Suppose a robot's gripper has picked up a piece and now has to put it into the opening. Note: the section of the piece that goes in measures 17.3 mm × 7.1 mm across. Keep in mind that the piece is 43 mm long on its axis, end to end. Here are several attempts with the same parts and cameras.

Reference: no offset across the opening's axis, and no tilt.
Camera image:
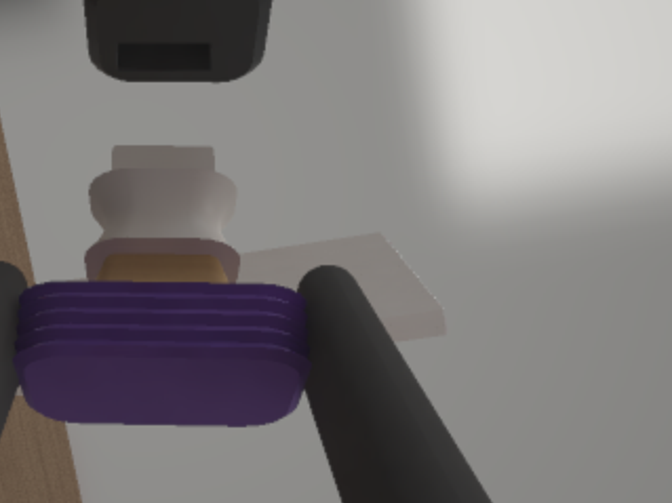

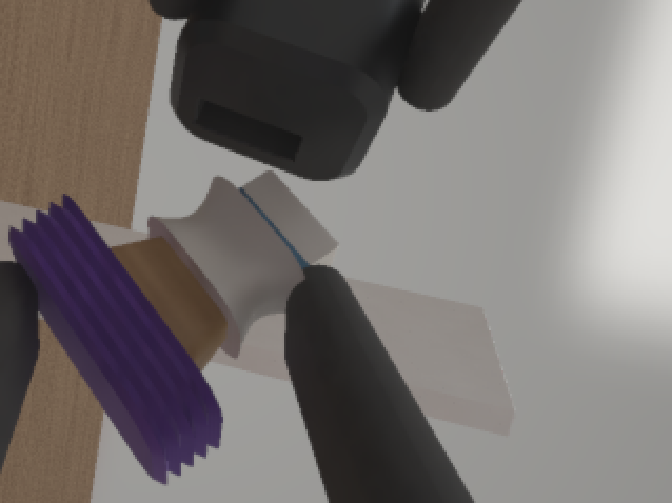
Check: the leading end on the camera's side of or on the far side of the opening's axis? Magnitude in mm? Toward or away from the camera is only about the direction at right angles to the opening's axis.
Far side, 6 mm

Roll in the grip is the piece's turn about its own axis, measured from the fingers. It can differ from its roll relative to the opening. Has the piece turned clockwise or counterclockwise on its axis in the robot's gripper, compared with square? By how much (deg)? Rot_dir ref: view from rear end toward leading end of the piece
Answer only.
Counterclockwise, 3 degrees

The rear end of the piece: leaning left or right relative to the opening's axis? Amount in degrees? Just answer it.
Left, 33 degrees

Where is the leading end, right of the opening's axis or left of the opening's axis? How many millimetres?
Right, 14 mm

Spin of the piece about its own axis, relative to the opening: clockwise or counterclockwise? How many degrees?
Counterclockwise, 5 degrees

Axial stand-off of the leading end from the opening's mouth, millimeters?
8 mm

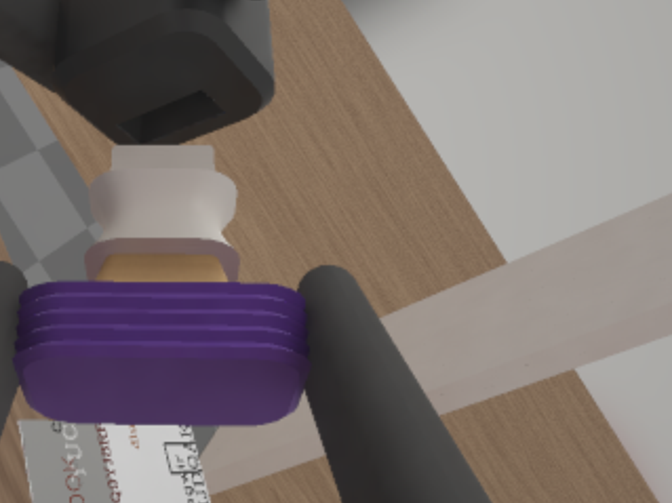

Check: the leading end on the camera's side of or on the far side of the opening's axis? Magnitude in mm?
Far side, 2 mm

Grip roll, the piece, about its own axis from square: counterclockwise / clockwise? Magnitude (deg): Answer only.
Counterclockwise, 1 degree

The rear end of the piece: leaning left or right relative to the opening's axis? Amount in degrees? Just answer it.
0 degrees

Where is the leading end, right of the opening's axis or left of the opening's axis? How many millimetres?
Left, 1 mm

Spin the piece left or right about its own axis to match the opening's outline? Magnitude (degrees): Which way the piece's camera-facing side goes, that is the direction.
Left, 33 degrees

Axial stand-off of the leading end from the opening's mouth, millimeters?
7 mm

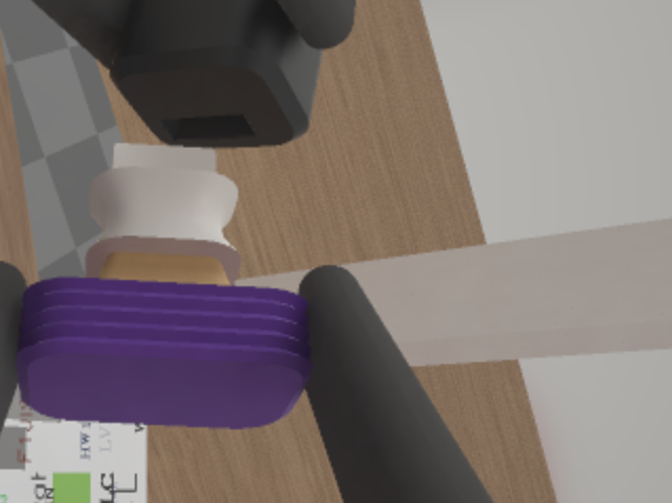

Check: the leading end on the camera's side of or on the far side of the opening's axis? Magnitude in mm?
Camera's side, 10 mm

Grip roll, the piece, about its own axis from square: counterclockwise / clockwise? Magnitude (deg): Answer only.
Clockwise, 5 degrees

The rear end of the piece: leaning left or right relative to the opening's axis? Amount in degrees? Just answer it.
Right, 12 degrees

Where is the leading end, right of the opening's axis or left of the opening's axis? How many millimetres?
Left, 6 mm

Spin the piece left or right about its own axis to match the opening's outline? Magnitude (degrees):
Left, 31 degrees

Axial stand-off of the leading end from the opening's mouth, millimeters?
14 mm

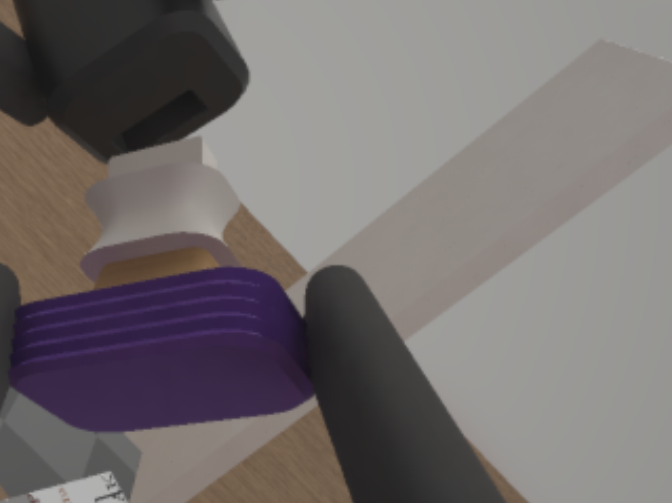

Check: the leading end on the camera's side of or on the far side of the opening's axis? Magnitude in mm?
Camera's side, 4 mm

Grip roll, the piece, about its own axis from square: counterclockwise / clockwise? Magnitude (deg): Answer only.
Counterclockwise, 23 degrees

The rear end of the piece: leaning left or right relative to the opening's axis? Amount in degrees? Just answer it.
Left, 18 degrees

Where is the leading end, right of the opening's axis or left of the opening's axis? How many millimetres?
Left, 2 mm

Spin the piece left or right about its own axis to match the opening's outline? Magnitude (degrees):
Left, 6 degrees

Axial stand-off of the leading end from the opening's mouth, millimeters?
11 mm

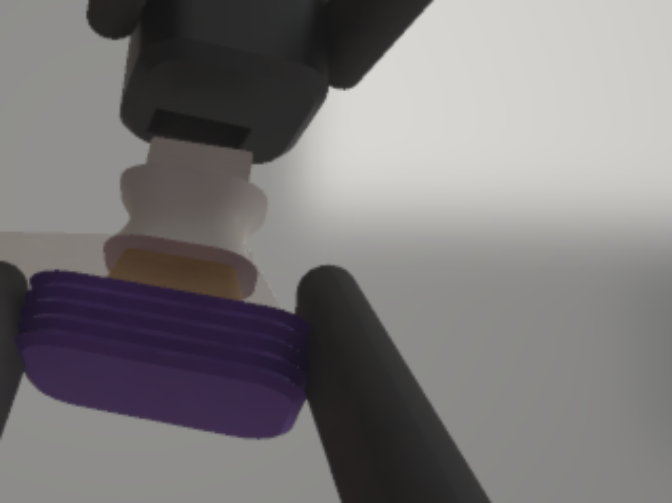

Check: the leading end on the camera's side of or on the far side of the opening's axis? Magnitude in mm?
Camera's side, 5 mm

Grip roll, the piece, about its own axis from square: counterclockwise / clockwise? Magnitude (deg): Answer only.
0 degrees

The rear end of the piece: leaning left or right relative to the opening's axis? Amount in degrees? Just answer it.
Left, 6 degrees

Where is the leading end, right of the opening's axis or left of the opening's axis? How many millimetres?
Right, 1 mm

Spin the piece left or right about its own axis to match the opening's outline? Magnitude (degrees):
Right, 13 degrees

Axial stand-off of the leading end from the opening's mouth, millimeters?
9 mm

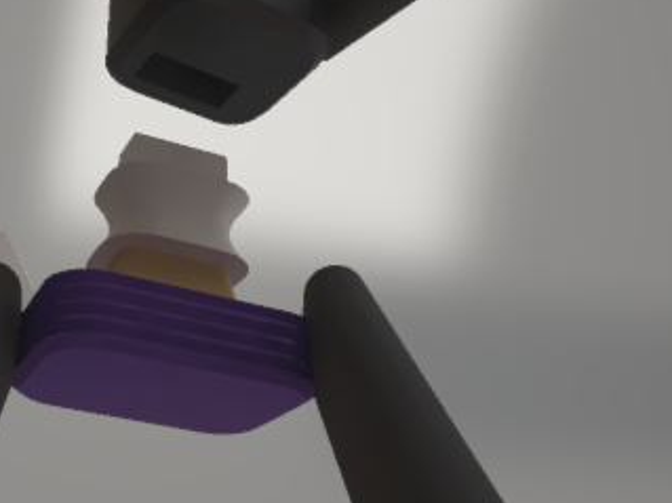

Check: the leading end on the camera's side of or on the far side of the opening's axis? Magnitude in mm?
Far side, 4 mm

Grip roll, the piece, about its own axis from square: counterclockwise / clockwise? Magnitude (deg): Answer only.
Clockwise, 21 degrees

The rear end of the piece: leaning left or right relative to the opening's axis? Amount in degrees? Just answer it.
Left, 3 degrees

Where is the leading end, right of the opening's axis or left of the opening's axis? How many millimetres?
Left, 2 mm

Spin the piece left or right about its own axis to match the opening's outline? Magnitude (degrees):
Right, 9 degrees

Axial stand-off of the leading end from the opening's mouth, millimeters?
13 mm

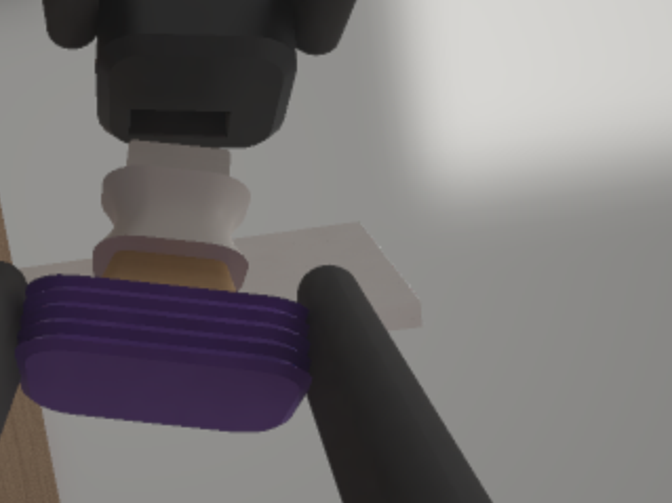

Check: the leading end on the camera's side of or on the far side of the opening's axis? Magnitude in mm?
0 mm

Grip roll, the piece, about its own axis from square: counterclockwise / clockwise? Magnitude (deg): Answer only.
Clockwise, 4 degrees

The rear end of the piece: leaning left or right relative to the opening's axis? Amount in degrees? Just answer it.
Left, 4 degrees

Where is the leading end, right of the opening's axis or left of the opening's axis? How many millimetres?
0 mm

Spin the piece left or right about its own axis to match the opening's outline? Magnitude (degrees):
Left, 2 degrees

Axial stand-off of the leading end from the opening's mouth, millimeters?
7 mm
